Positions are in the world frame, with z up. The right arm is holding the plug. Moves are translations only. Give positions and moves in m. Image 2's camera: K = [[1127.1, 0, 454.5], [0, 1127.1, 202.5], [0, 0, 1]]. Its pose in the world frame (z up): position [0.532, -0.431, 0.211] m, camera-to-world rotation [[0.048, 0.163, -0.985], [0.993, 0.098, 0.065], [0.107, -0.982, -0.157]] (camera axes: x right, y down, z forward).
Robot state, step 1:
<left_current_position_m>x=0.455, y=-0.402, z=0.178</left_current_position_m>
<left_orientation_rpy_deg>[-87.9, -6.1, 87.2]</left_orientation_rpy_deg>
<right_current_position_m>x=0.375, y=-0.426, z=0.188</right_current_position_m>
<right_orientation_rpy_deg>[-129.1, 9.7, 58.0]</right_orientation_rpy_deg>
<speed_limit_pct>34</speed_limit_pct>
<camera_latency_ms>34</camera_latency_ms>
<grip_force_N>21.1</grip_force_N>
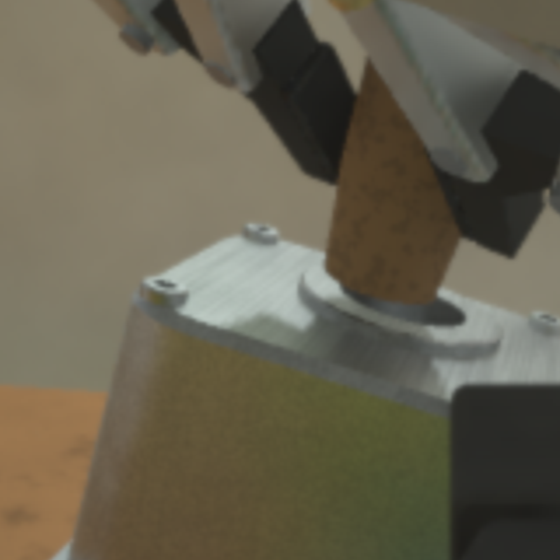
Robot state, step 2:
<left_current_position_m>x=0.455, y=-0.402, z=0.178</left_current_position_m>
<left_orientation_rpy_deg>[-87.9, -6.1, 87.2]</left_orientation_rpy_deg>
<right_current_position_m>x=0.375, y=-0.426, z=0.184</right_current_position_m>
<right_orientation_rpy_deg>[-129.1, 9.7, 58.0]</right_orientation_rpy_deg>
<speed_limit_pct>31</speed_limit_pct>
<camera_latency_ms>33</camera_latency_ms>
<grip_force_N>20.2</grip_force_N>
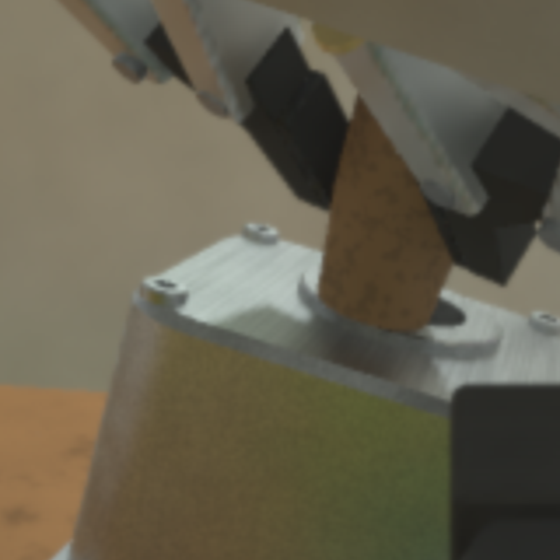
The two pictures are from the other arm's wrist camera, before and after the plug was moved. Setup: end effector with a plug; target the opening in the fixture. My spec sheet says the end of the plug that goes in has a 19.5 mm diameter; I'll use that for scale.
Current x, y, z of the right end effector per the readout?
x=0.375, y=-0.426, z=0.184

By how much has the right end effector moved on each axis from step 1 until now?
x=0.000, y=0.000, z=-0.004

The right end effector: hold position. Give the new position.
x=0.375, y=-0.426, z=0.184
